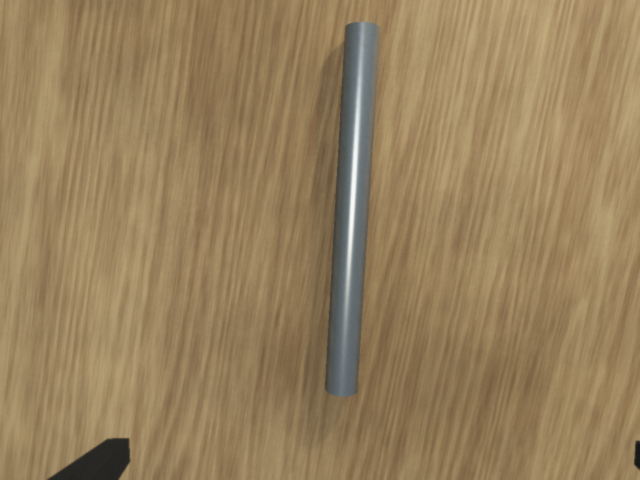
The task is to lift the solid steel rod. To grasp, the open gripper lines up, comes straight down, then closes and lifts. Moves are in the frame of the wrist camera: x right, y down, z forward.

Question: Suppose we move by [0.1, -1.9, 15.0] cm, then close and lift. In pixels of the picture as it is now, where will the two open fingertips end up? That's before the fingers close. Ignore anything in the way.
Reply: [245, 286] and [444, 286]

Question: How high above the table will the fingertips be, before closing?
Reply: 0.6 cm

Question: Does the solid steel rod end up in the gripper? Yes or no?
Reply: Yes

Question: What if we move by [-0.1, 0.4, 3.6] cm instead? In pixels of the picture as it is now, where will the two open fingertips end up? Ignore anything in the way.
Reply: [175, 407] and [544, 408]

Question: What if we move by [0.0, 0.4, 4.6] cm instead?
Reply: [190, 396] and [533, 398]

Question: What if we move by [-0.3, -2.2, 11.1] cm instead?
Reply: [222, 288] and [459, 287]

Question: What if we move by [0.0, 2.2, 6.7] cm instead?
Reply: [206, 429] and [506, 431]
